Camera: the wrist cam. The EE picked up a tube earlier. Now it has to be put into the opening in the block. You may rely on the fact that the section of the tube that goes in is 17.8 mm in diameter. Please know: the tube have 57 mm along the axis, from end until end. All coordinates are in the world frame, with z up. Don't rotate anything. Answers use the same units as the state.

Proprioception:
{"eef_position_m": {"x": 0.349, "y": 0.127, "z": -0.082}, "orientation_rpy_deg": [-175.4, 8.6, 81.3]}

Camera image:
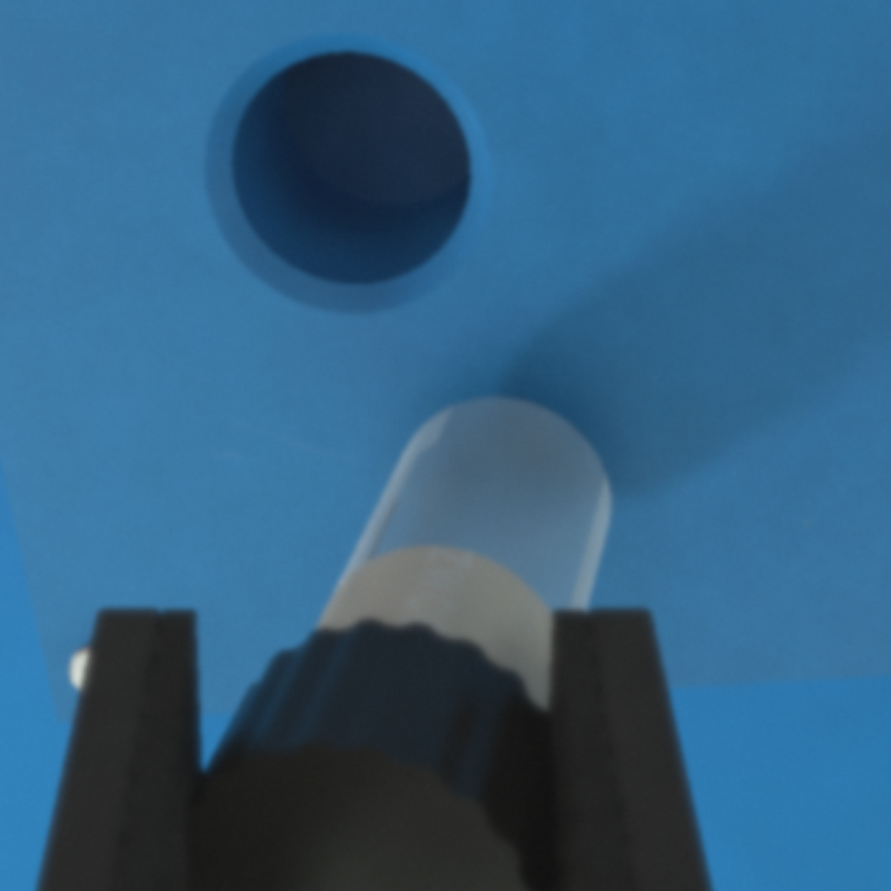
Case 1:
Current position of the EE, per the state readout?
{"x": 0.349, "y": 0.127, "z": -0.082}

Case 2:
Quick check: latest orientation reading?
[-175.4, 8.6, 81.3]
